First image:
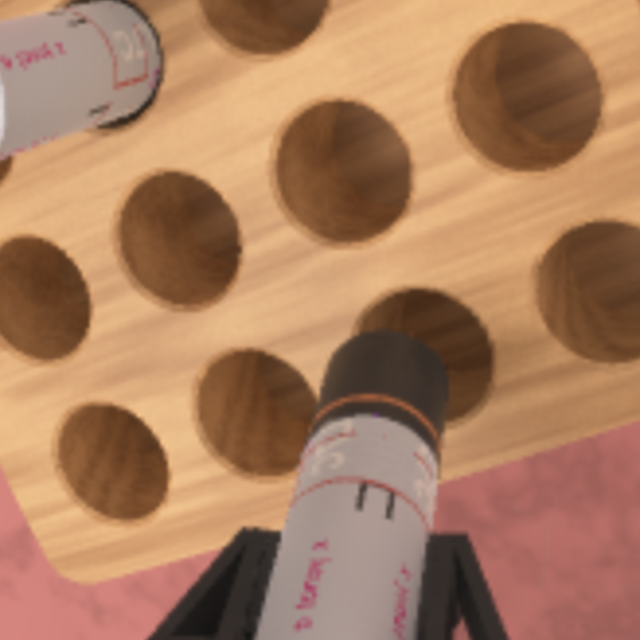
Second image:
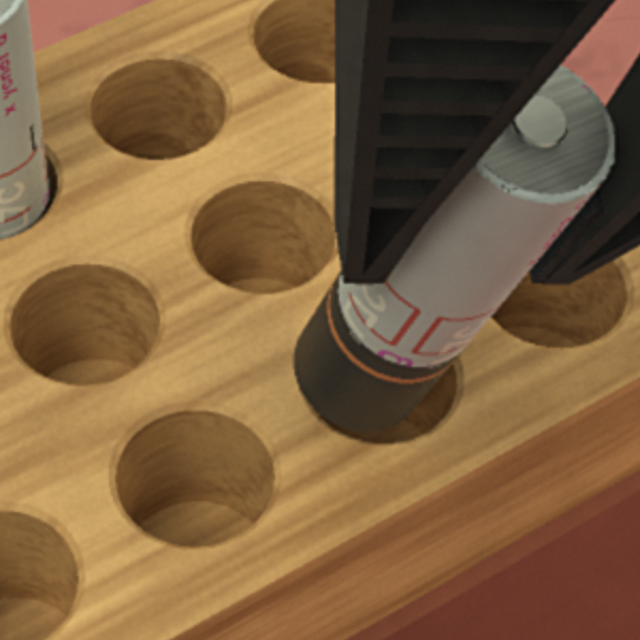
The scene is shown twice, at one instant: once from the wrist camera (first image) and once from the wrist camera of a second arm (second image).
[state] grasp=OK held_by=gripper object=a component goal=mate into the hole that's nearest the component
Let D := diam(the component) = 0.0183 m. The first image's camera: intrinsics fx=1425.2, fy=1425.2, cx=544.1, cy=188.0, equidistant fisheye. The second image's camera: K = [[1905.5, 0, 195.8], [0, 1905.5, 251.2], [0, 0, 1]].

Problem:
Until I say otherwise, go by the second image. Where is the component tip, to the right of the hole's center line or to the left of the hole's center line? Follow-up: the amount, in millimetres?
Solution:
3 mm left

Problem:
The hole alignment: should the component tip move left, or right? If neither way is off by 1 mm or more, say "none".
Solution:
Right

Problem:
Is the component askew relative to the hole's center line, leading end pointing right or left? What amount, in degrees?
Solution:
14° left

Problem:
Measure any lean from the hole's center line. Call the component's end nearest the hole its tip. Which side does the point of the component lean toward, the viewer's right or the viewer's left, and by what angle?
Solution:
The viewer's left, 14°

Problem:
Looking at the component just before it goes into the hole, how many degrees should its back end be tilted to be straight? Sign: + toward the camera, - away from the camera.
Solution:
-9°

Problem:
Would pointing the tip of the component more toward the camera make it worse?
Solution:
No

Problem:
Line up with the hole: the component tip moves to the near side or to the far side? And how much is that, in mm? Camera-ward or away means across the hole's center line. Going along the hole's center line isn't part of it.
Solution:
3 mm to the far side

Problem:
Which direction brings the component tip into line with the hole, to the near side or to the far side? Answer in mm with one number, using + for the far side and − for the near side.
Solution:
3
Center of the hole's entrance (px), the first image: (422, 359)
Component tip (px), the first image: (387, 382)
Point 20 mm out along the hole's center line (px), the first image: (379, 407)
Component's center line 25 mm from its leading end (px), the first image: (366, 485)
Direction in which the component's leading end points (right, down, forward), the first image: [0.01, -0.42, 0.91]
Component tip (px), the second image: (357, 369)
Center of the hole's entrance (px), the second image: (380, 375)
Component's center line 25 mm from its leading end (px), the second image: (416, 289)
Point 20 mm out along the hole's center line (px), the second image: (390, 287)
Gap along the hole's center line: 5 mm
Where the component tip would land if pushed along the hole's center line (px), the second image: (355, 391)
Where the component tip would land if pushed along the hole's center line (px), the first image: (397, 371)
